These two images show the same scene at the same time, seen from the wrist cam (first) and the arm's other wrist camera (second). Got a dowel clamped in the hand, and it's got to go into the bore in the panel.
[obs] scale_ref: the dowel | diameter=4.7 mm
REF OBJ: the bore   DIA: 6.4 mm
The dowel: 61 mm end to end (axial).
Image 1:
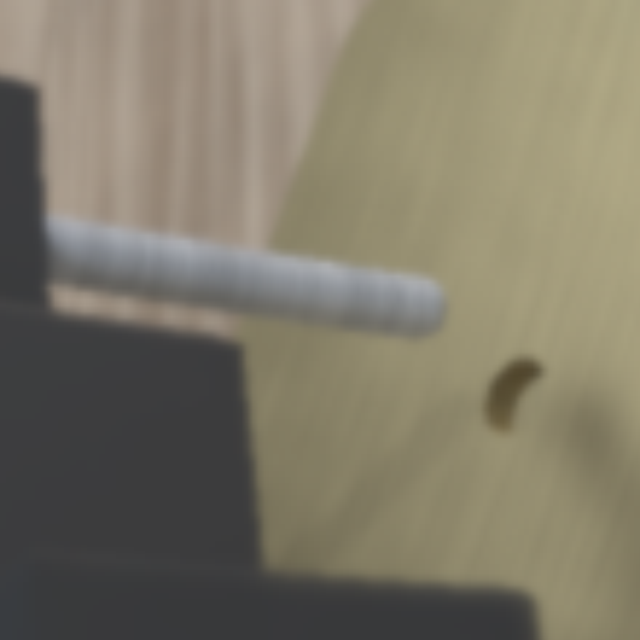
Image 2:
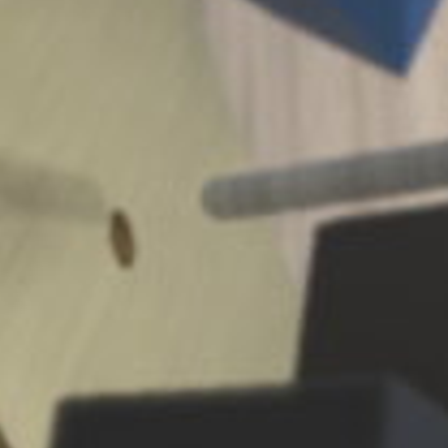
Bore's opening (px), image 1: (514, 395)
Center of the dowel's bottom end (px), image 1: (441, 312)
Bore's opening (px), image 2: (122, 239)
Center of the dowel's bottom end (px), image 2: (205, 201)
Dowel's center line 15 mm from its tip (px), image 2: (324, 183)
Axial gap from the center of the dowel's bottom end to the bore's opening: 9.1 mm
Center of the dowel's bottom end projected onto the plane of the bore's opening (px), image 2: (126, 214)
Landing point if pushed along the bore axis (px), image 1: (519, 355)
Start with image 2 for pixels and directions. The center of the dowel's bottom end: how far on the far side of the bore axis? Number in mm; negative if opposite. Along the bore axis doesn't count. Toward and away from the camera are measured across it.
2.3
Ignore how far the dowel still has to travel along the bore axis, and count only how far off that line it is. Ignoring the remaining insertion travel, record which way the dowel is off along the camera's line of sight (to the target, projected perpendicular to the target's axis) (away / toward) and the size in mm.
Away, 2.3 mm
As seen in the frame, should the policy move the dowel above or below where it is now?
Below
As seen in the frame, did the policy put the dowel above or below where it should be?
Above
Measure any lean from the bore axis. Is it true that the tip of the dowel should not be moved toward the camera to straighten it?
No
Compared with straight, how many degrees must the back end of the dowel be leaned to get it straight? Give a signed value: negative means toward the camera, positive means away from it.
+17°
